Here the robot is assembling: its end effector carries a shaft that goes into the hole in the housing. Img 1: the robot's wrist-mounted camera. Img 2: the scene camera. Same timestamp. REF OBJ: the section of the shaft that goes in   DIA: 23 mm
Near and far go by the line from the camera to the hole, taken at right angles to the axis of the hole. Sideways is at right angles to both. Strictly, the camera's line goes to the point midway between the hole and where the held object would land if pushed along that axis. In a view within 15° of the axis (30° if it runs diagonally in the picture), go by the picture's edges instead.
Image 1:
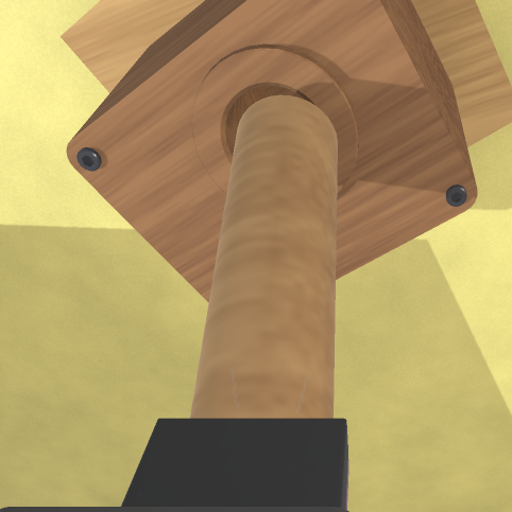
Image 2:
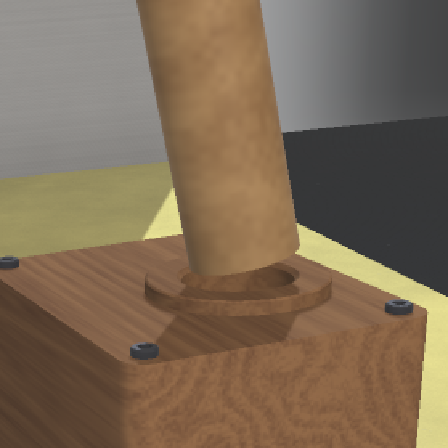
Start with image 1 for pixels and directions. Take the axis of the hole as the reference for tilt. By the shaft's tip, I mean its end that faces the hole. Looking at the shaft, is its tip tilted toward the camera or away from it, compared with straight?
toward
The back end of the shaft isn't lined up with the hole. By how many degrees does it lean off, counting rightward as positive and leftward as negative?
+5°
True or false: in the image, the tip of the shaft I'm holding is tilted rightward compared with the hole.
False
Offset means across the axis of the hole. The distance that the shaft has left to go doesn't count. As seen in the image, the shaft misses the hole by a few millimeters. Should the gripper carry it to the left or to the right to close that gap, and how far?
To the left, 2.8 mm
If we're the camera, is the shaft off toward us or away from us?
toward us
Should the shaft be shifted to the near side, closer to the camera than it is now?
No
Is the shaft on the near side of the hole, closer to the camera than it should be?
Yes
